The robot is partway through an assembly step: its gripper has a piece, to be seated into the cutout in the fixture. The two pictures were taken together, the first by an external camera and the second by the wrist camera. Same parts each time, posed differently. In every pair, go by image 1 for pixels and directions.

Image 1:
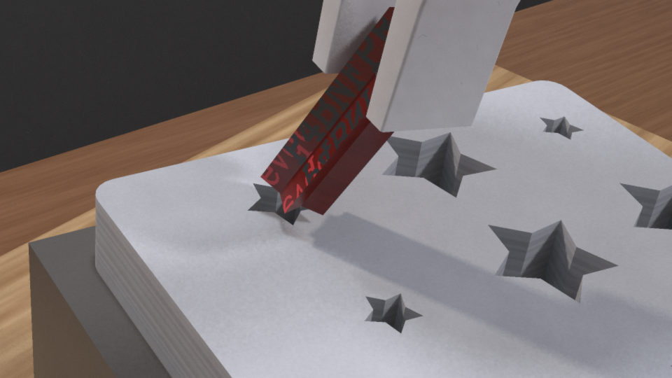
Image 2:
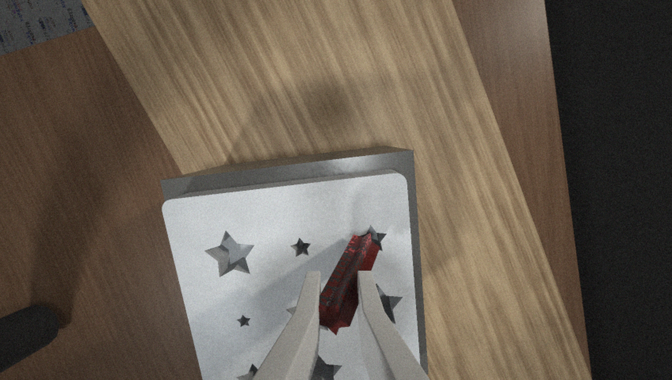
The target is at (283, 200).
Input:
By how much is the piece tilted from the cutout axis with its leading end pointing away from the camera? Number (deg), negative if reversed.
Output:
11.8
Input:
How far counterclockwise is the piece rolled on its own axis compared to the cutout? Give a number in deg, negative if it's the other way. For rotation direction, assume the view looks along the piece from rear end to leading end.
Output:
-26.5
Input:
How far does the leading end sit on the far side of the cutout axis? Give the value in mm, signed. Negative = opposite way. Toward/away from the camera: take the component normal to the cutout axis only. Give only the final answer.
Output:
-4.6

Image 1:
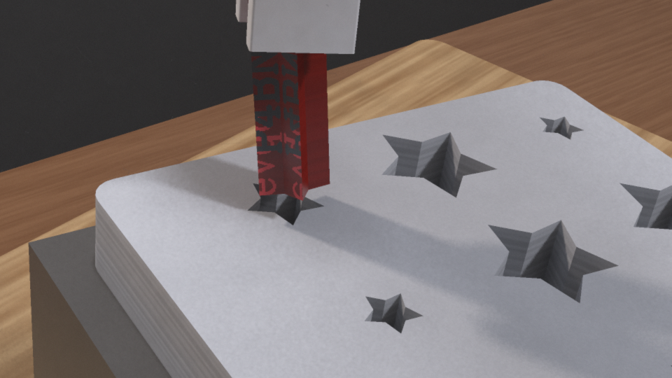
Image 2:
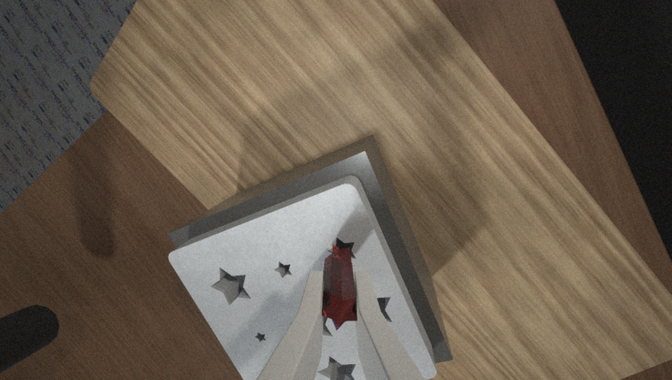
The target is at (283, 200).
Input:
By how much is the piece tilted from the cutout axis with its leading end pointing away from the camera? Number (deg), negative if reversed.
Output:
-8.1
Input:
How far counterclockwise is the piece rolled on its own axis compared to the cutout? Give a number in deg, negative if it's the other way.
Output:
2.6
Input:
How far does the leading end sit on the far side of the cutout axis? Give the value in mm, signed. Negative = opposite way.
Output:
-1.2

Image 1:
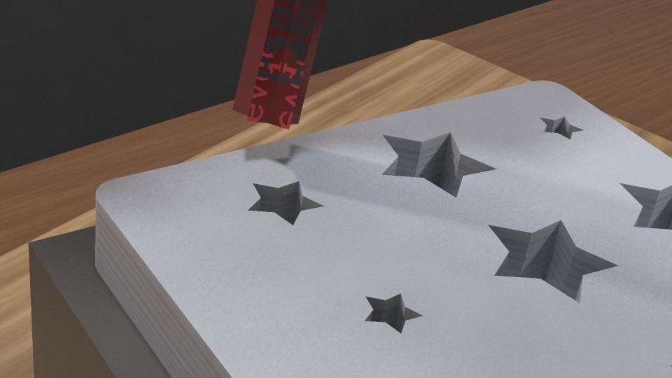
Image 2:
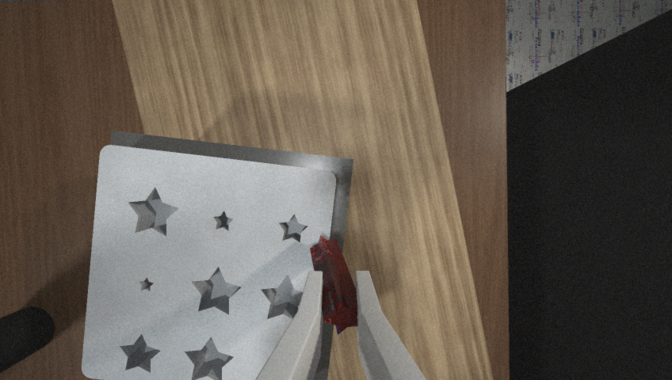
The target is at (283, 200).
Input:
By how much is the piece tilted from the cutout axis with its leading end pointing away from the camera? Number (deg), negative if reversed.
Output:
-20.2
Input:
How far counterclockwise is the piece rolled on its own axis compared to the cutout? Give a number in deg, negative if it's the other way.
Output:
24.1
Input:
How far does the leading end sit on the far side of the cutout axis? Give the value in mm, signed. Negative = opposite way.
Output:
22.7

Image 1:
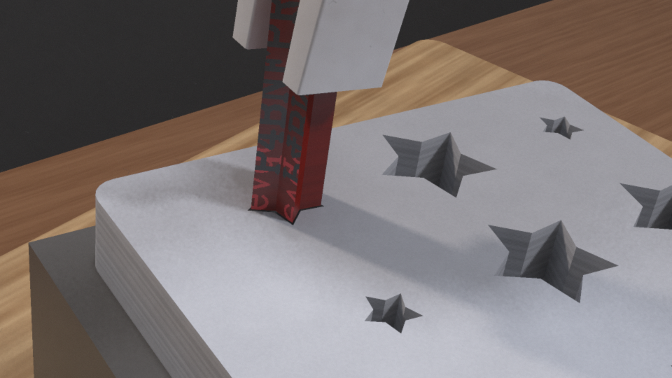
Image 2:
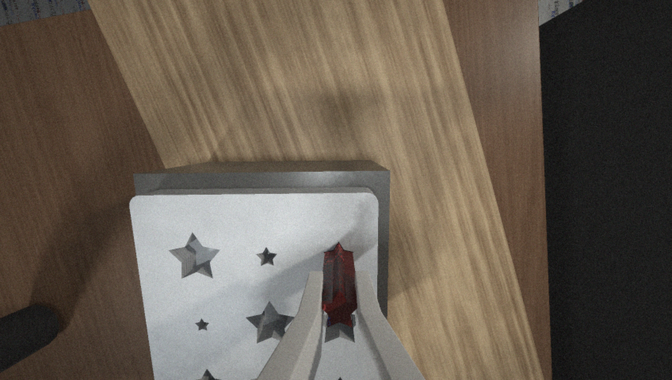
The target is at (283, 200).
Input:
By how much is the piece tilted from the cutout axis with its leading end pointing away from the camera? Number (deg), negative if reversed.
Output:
0.0
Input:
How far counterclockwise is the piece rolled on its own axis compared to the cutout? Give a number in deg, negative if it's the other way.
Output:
0.0
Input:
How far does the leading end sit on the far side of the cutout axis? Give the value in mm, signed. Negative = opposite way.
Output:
0.0
